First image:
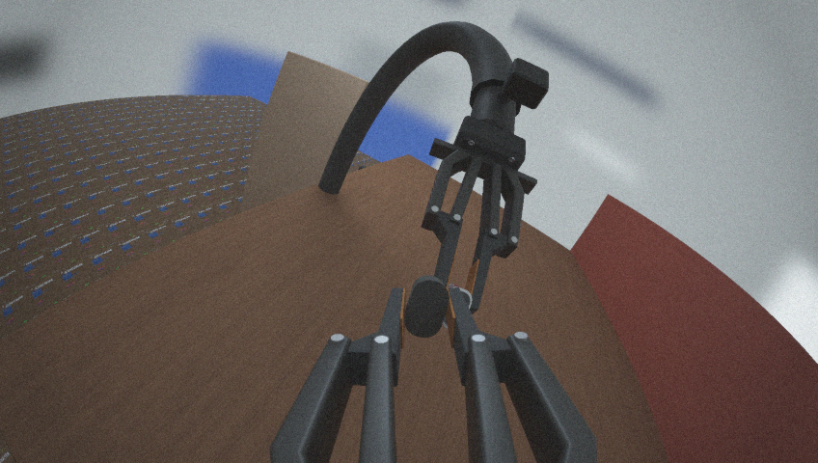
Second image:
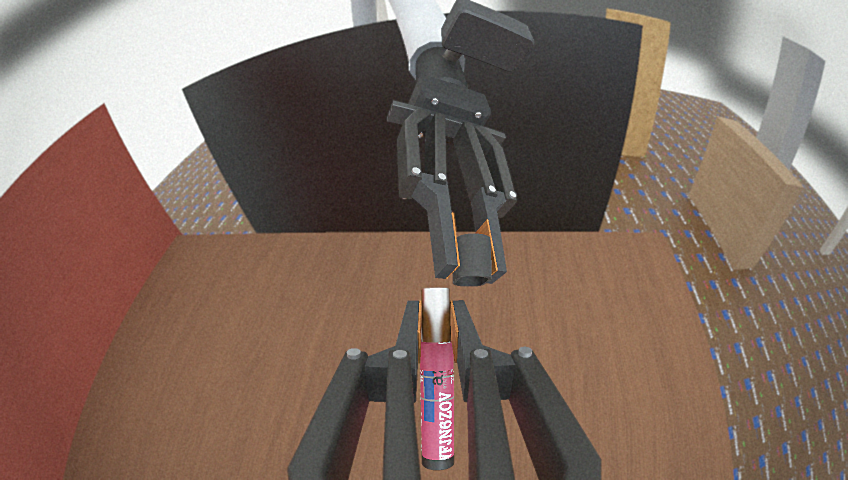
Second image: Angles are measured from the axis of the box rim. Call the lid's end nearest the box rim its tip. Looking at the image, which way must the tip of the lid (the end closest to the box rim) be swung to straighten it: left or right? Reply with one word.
right
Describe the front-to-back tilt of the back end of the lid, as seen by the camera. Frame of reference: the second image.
Leaning away from the camera
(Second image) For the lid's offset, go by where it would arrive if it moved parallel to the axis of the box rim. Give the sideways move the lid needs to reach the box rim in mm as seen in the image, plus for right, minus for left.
-18.0 mm
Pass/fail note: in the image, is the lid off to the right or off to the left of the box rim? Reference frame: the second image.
Off to the right
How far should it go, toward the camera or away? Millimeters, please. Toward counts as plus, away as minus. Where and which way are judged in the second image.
+2.4 mm
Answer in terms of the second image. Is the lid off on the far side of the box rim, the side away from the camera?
Yes
